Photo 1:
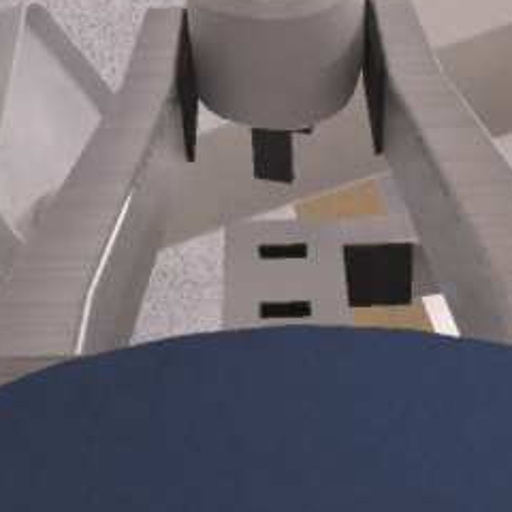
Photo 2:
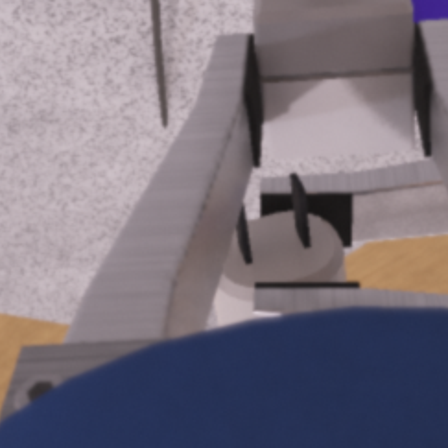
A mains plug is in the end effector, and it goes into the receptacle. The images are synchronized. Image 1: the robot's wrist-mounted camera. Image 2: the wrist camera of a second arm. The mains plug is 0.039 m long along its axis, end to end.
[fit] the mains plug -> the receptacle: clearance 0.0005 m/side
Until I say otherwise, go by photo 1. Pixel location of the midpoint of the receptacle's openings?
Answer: (284, 279)
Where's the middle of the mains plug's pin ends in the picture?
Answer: (284, 154)
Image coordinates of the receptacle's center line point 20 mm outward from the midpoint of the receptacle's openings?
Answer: (279, 188)
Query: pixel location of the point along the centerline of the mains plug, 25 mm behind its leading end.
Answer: (278, 32)
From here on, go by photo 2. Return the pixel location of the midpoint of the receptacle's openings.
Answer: (339, 125)
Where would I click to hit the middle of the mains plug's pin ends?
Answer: (267, 188)
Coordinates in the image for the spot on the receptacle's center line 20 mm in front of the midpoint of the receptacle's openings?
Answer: (345, 205)
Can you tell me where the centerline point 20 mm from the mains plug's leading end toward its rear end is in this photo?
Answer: (276, 262)
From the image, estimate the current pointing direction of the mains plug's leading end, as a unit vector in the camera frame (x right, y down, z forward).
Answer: [-0.08, -0.87, -0.49]
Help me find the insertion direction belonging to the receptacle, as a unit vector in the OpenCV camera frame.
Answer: [-0.08, -0.87, -0.49]
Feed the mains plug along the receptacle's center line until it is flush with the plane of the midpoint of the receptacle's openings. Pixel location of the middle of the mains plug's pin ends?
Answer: (261, 133)
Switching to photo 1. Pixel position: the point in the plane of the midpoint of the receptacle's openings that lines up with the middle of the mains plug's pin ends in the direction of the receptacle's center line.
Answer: (287, 213)
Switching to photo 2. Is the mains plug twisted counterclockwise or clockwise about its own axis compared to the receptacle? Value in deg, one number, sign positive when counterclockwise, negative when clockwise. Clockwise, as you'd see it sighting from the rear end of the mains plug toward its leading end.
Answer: -17
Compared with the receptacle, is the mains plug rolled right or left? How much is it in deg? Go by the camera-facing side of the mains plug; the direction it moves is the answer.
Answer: Right, 17 degrees
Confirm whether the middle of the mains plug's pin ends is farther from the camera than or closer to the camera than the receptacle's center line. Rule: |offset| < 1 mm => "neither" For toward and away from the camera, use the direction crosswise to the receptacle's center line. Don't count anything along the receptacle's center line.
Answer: neither
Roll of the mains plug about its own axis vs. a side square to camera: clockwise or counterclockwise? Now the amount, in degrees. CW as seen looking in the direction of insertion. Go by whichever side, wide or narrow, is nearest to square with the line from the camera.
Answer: Clockwise, 11 degrees
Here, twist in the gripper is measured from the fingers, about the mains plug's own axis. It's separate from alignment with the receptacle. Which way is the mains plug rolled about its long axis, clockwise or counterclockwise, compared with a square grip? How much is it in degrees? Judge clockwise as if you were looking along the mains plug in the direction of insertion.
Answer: Clockwise, 17 degrees
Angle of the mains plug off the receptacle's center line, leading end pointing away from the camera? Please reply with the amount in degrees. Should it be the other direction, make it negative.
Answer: 0
